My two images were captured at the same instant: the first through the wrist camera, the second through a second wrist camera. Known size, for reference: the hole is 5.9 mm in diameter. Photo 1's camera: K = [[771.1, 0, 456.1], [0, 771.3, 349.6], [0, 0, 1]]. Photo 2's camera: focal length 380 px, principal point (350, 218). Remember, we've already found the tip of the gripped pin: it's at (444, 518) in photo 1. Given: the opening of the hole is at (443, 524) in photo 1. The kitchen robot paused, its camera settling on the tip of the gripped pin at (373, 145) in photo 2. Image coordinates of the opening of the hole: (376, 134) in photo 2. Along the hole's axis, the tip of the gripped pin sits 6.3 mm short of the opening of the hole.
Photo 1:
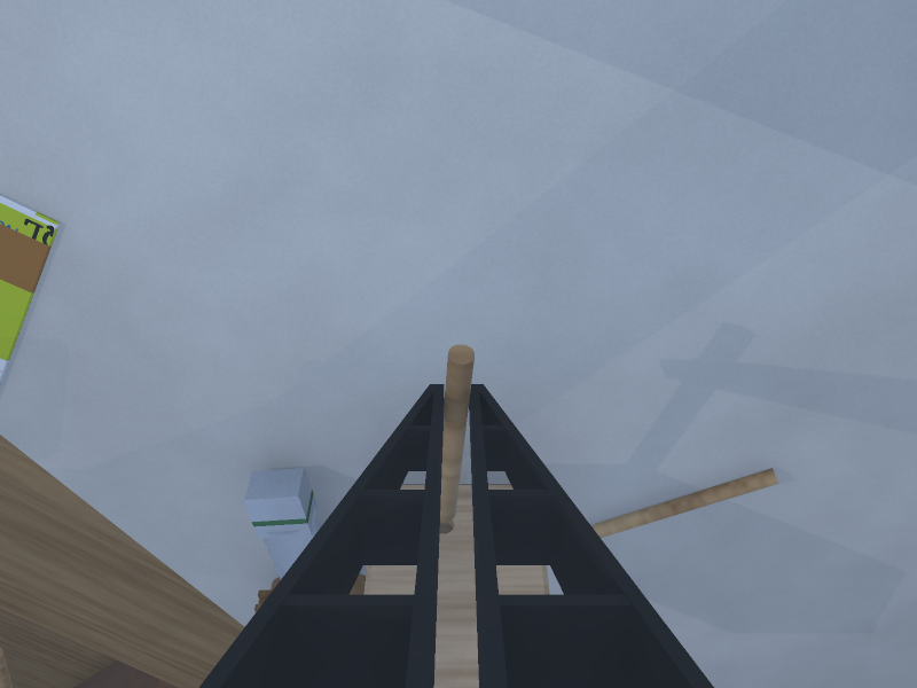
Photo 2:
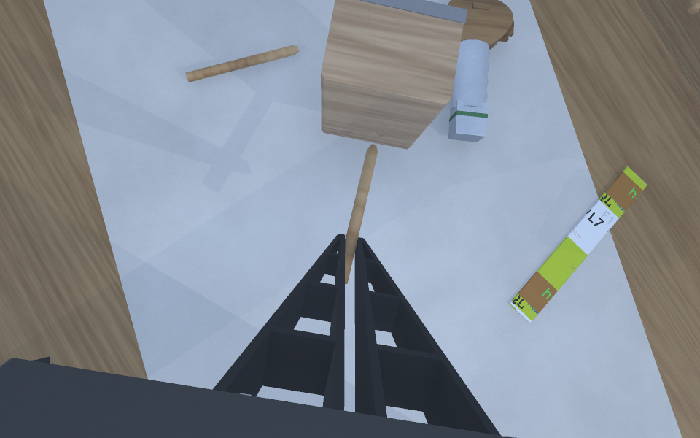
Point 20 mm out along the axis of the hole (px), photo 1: (442, 472)
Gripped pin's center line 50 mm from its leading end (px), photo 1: (457, 395)
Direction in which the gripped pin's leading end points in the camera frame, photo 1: [-0.06, 0.66, 0.74]
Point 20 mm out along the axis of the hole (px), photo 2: (368, 176)
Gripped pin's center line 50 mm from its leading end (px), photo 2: (348, 252)
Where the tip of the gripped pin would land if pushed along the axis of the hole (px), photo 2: (376, 132)
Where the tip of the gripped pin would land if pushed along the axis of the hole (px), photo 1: (445, 534)

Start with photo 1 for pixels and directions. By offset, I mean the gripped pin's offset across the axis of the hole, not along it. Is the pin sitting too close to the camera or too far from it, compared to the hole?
Too close

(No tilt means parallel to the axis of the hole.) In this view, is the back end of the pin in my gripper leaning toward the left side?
No

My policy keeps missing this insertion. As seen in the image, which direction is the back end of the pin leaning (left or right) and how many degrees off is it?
Right, 3 degrees

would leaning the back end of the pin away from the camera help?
yes

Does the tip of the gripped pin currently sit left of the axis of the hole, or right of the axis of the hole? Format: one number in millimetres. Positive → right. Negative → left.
1

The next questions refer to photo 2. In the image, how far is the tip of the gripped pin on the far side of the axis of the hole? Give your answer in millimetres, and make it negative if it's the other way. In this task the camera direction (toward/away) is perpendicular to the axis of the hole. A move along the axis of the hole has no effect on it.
-3
